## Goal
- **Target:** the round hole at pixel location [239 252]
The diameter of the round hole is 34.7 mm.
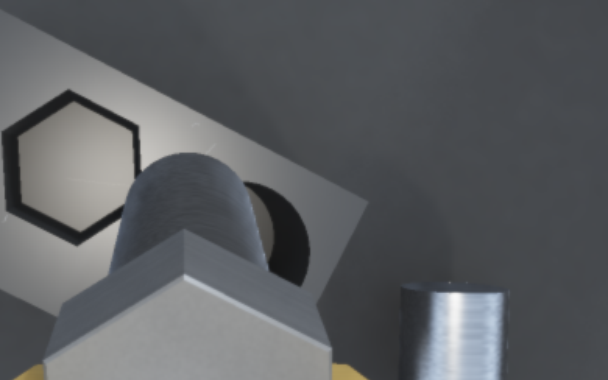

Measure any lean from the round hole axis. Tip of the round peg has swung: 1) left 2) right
2
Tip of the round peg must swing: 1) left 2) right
1
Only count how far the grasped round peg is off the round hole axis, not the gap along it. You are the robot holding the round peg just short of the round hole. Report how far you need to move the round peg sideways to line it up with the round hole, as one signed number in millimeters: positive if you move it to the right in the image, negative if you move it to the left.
+13 mm
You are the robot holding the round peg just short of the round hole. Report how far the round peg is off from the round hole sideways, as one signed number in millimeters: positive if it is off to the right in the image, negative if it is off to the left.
-13 mm
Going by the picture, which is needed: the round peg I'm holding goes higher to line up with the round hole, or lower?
lower
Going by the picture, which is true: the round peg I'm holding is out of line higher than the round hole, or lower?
higher
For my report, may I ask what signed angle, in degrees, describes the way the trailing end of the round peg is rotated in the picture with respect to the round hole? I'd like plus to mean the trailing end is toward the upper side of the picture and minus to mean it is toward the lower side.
-10°
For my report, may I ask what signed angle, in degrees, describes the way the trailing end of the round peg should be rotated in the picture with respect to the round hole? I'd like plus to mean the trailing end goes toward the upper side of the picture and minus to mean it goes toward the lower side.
+10°
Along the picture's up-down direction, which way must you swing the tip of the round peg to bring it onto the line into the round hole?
Downward
